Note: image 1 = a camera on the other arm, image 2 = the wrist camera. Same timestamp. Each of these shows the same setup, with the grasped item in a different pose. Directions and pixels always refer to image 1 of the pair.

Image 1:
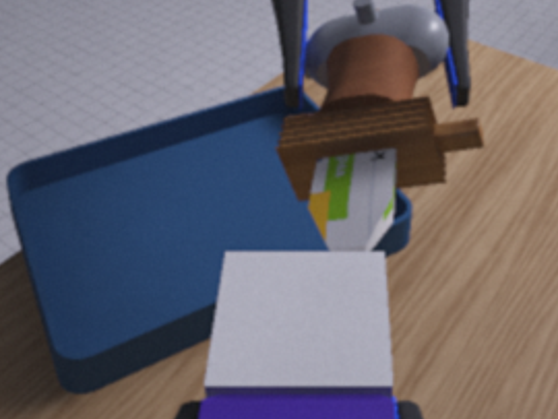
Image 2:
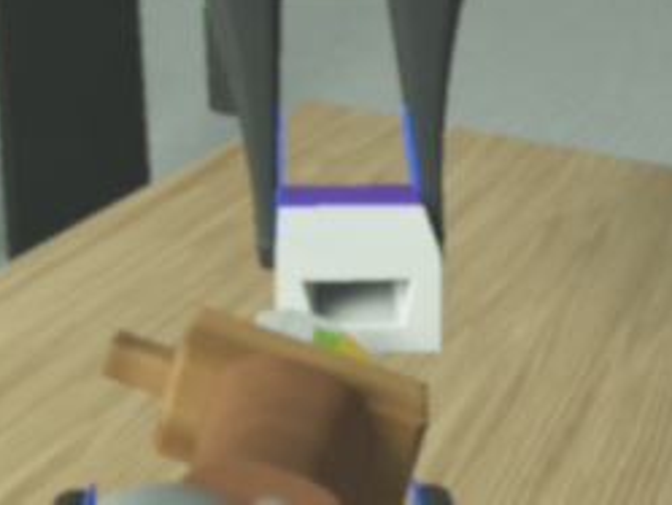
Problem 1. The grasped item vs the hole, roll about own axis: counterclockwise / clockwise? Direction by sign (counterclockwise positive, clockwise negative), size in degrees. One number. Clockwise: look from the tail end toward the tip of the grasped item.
-17

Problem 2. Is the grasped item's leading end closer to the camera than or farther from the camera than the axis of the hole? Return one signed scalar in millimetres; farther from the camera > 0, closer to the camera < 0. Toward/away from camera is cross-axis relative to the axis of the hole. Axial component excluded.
0.1

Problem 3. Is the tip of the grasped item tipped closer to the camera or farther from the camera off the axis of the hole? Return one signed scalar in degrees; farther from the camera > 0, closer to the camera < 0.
0

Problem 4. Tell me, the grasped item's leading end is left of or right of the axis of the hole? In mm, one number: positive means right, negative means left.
7.6

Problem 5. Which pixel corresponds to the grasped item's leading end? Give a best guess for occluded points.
[349, 253]

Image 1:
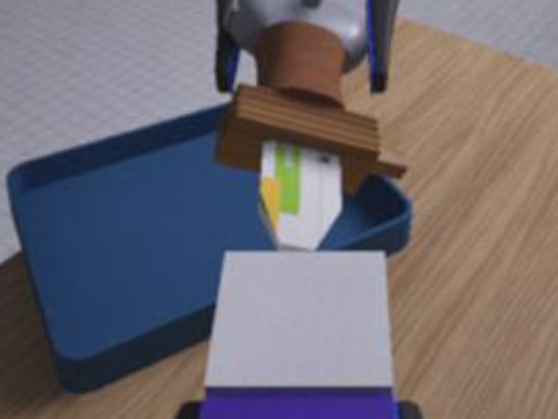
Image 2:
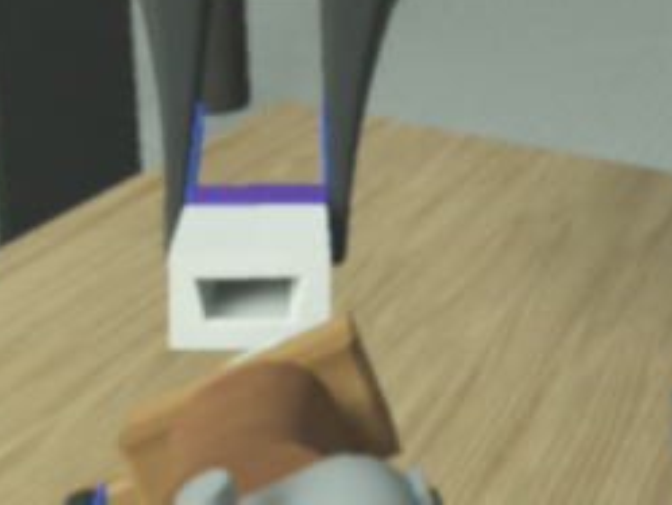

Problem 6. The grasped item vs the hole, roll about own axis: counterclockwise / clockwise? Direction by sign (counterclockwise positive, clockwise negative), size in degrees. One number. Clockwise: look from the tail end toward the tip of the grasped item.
22

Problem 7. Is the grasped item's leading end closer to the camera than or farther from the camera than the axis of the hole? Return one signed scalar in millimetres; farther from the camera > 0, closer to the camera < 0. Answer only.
4.3

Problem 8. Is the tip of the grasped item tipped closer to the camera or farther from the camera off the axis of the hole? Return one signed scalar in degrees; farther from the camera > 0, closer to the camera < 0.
6

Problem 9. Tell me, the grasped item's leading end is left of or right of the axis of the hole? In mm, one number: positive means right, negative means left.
-2.3

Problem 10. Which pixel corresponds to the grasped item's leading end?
[294, 250]

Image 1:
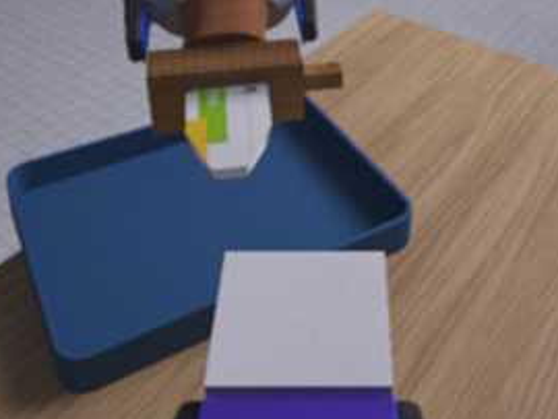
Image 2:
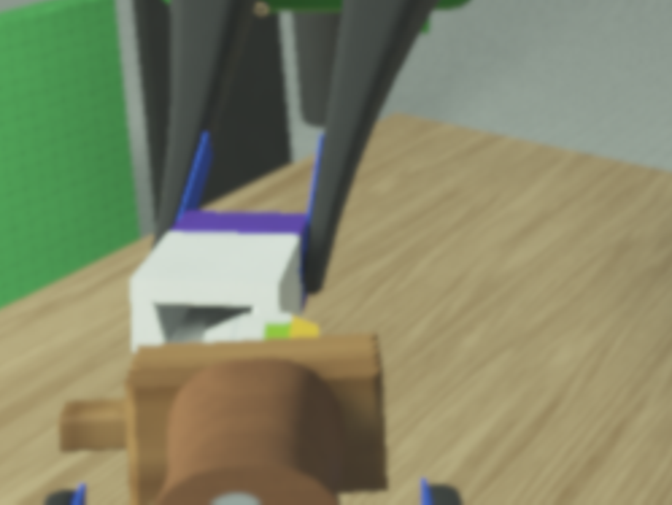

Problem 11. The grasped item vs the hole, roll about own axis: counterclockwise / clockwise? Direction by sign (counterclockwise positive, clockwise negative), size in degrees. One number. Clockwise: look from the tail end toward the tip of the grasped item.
1

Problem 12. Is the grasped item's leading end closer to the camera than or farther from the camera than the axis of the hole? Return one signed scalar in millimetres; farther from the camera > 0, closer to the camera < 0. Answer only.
-7.1

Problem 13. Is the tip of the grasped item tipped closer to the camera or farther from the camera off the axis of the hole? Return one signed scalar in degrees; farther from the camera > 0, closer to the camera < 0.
-2

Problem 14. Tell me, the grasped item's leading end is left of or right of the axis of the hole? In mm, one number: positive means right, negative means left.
-15.5

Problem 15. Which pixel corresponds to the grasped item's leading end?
[231, 172]

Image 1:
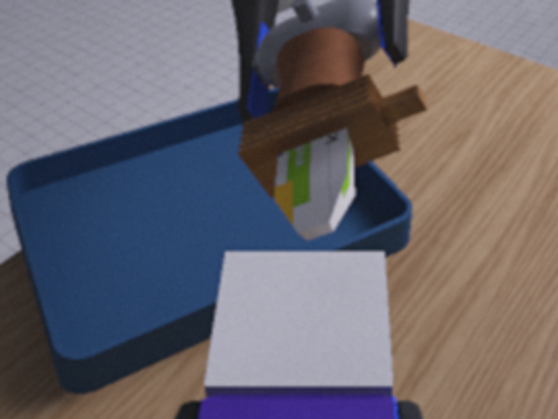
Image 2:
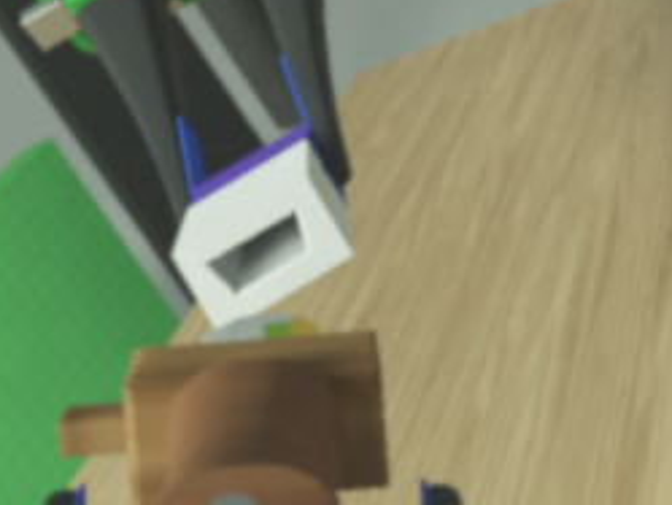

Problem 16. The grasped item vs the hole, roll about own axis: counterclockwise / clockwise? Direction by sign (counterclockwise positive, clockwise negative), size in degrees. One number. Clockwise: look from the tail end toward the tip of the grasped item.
-26

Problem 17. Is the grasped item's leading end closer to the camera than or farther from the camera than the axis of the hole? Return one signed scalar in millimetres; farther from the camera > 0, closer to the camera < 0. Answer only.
4.5

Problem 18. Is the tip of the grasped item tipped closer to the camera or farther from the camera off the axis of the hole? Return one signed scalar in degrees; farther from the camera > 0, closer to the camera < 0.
0

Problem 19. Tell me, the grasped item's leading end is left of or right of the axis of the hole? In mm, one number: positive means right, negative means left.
1.6

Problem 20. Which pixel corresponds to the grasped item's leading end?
[316, 231]

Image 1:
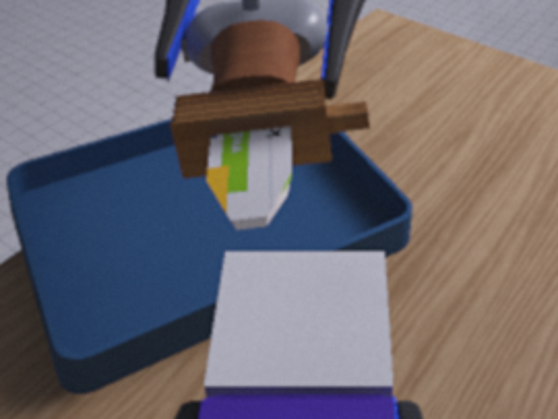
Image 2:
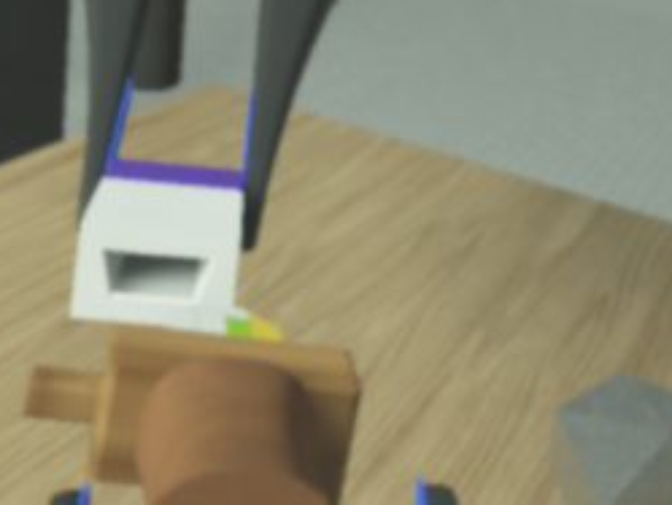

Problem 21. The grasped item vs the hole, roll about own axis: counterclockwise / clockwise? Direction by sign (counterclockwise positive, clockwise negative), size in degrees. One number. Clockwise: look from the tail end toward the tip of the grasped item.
-4

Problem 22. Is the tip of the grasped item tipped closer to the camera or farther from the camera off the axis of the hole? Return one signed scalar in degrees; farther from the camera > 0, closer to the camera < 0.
-1

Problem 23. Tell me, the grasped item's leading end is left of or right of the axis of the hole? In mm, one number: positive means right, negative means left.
-10.9

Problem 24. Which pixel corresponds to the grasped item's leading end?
[250, 223]
